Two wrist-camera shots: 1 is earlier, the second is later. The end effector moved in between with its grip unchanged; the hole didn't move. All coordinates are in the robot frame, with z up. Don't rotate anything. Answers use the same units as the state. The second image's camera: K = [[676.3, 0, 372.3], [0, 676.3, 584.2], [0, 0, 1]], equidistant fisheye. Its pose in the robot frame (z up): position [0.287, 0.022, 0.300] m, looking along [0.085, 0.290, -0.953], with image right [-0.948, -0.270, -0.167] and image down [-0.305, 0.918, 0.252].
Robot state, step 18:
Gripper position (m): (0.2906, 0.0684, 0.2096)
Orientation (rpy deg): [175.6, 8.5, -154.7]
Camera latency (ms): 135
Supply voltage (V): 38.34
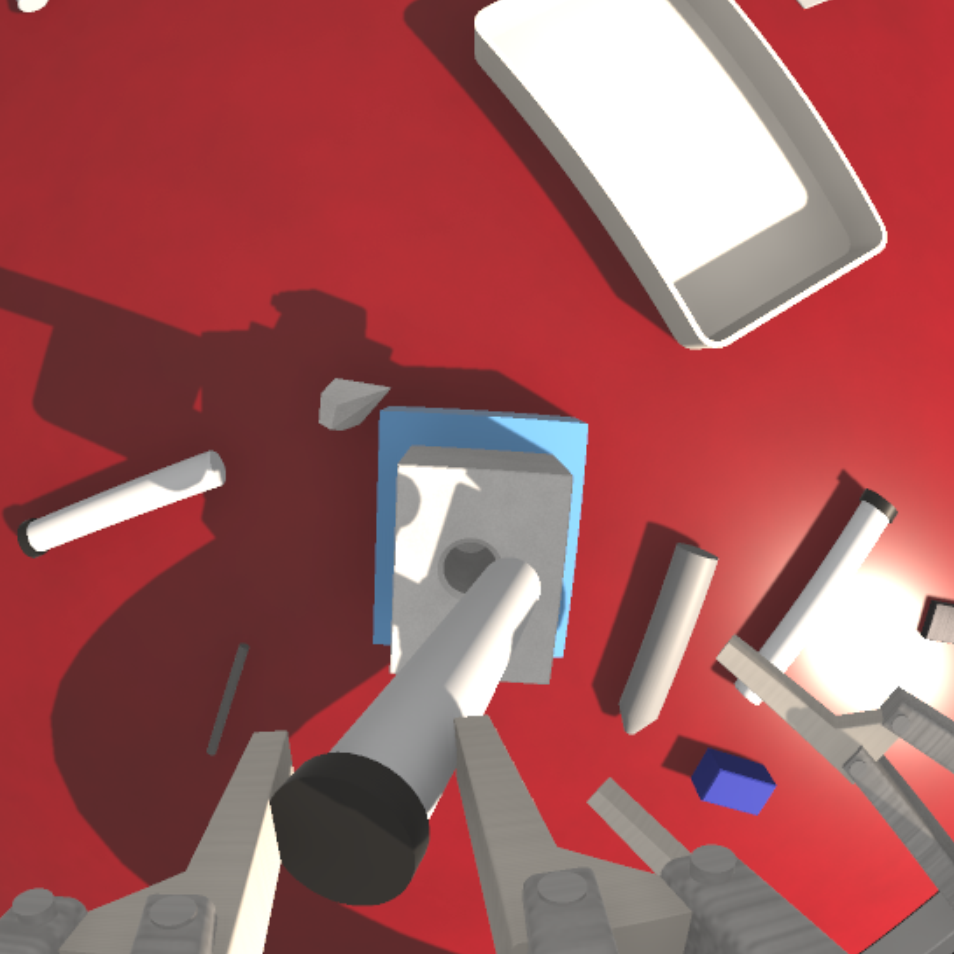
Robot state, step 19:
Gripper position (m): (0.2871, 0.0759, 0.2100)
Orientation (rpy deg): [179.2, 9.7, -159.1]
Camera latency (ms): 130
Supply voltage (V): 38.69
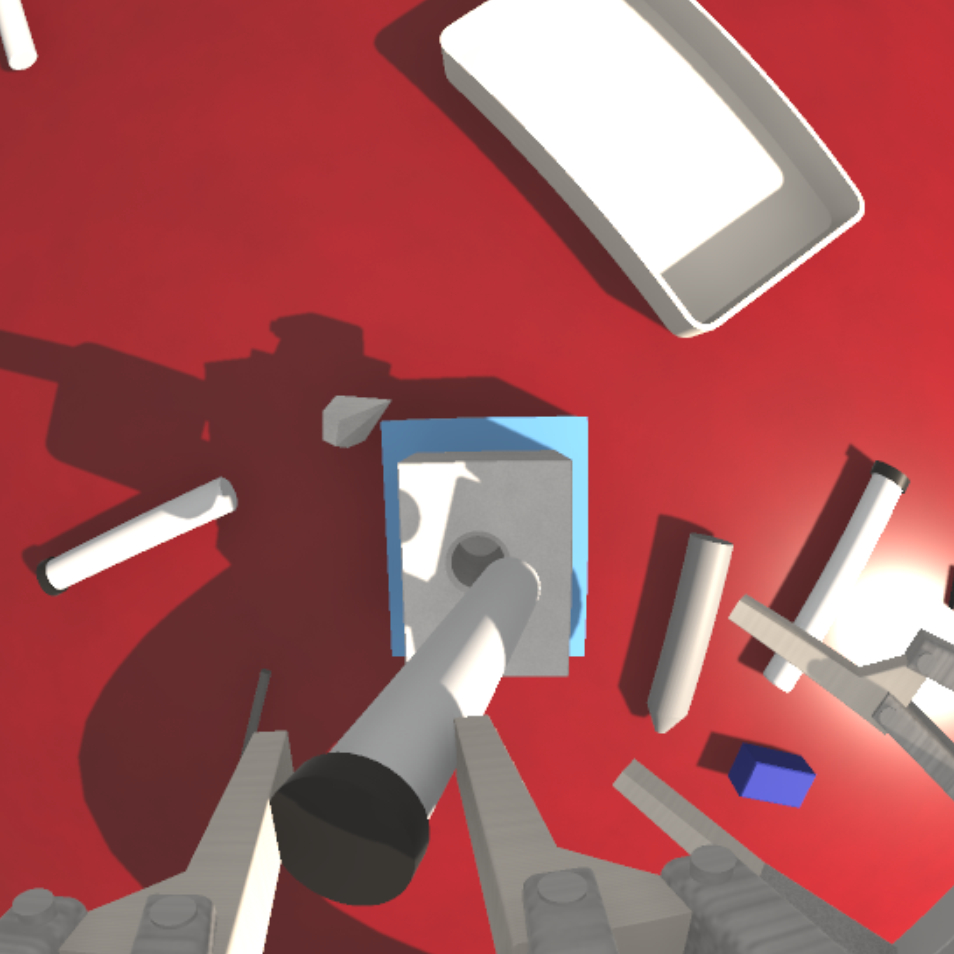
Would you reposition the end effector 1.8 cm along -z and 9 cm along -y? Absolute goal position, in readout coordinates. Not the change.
(0.2871, -0.0141, 0.1920)
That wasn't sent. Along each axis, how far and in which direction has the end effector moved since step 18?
(-0.0035, 0.0075, 0.0004)
